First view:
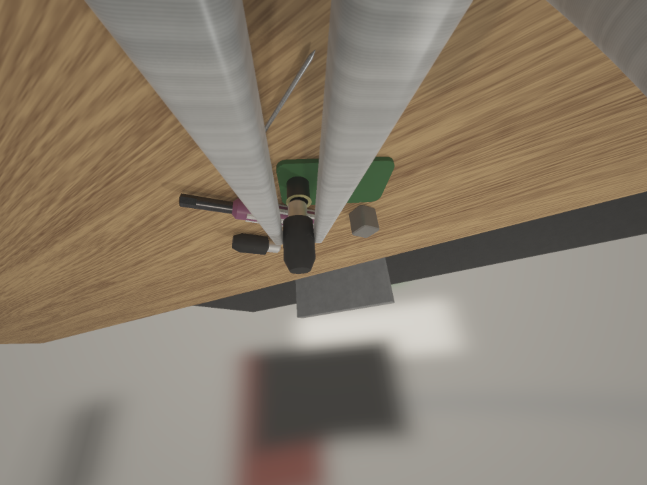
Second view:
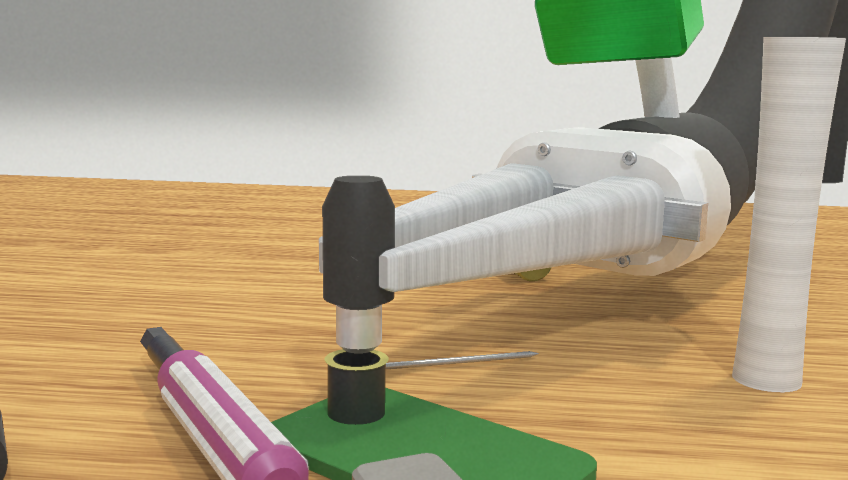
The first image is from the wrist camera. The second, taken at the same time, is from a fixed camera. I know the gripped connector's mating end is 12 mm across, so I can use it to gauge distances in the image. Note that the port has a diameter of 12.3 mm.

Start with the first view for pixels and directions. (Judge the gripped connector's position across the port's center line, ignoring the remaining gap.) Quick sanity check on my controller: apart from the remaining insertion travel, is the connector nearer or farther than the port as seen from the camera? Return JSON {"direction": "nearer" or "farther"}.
{"direction": "nearer"}
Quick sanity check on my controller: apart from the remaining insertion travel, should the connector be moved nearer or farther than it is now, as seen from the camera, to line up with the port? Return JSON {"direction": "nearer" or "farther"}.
{"direction": "farther"}
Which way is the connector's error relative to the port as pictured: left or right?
Left
